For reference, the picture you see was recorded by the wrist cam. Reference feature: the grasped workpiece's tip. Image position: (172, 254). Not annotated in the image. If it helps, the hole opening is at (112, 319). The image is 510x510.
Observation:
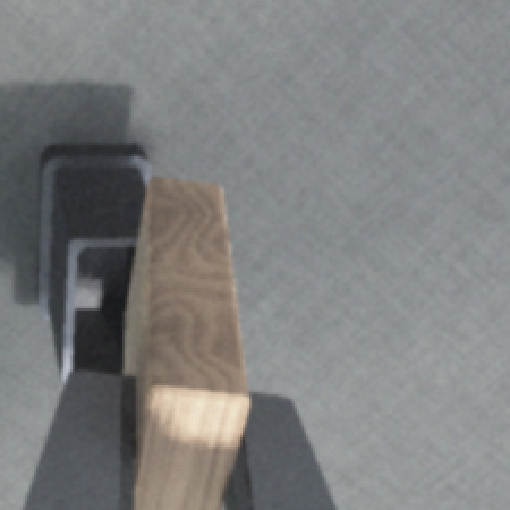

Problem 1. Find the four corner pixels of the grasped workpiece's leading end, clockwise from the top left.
(152, 178), (219, 186), (190, 323), (128, 316)

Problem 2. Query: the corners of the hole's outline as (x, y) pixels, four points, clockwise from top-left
(77, 247), (158, 246), (143, 384), (70, 386)

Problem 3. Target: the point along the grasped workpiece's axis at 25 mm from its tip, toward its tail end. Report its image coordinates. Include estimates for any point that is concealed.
(175, 338)

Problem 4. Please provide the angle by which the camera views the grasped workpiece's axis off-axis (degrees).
28.3

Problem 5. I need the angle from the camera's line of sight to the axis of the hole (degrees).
32.6

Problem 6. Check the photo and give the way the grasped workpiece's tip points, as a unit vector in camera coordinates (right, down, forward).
[0.06, -0.61, 0.79]

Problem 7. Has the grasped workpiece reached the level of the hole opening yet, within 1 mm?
no

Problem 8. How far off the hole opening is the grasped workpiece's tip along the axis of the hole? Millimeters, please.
7.3 mm

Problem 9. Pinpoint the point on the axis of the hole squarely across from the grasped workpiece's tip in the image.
(118, 341)

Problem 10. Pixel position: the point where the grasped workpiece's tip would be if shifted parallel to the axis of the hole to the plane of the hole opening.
(164, 232)

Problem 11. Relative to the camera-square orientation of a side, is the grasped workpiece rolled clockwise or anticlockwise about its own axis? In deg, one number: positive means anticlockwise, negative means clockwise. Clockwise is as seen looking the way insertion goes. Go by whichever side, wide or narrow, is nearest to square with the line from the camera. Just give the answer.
-11.6

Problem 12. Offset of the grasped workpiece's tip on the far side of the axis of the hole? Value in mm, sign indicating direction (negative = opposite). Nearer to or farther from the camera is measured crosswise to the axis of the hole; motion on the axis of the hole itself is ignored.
-12.9

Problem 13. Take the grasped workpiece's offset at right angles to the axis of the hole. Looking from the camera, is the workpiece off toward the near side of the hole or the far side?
Near side

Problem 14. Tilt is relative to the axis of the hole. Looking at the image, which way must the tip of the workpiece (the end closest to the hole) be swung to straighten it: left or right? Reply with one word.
left

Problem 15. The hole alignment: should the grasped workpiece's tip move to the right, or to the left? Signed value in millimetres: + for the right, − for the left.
-12.6

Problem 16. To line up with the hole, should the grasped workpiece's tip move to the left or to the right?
left

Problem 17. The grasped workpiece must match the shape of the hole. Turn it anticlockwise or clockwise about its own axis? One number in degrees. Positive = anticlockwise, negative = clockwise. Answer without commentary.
+3.8

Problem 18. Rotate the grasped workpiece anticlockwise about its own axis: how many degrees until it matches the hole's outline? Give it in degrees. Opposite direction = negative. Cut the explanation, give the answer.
+3.8

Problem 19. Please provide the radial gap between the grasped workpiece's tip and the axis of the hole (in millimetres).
18.0
